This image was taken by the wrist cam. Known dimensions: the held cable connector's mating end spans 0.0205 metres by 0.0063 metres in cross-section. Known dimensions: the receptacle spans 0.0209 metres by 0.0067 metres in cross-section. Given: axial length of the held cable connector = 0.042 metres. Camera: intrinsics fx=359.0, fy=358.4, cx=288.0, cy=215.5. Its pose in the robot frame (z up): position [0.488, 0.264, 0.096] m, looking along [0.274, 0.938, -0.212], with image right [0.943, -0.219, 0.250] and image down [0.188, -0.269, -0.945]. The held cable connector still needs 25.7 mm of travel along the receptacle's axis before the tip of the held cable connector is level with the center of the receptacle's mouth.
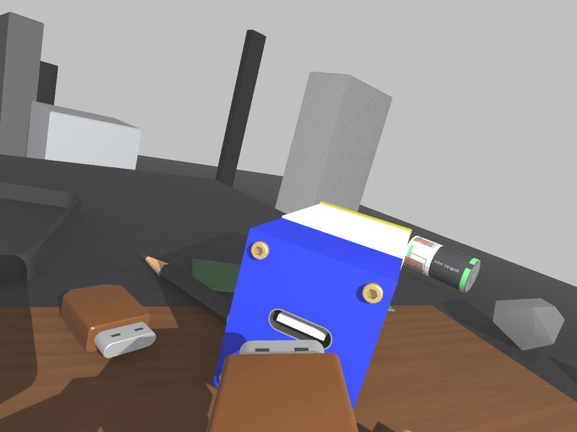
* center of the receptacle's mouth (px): (299, 328)
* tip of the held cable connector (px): (281, 351)
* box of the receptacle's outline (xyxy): [269, 310, 331, 348]
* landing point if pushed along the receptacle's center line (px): (312, 312)
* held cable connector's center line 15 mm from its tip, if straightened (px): (255, 385)
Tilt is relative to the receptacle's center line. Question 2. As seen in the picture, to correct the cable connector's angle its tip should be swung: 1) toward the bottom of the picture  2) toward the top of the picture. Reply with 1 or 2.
1
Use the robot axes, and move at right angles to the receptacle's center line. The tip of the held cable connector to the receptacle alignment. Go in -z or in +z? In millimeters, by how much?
-z, 6.9 mm
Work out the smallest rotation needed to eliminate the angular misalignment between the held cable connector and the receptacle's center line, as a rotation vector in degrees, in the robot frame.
[1, 0, -22]
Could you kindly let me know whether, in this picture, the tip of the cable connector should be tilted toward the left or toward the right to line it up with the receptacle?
The tip should be tilted toward the right.
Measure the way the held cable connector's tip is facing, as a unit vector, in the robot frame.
[0.21, 0.98, -0.01]
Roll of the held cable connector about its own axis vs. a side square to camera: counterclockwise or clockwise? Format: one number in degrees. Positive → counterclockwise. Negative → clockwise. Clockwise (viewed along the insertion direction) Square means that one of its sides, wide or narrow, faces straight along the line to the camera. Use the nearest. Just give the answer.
0
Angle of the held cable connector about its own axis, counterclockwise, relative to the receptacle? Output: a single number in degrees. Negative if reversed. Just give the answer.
15
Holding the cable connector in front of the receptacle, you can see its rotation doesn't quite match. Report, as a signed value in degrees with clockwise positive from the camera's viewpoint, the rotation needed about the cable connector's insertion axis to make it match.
+15 degrees
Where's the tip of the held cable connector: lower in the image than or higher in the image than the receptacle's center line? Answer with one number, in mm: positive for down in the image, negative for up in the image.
-6.0
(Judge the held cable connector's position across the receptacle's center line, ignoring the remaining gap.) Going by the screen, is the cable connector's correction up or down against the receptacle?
The correction is down on the screen.
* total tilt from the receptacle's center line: 22 deg
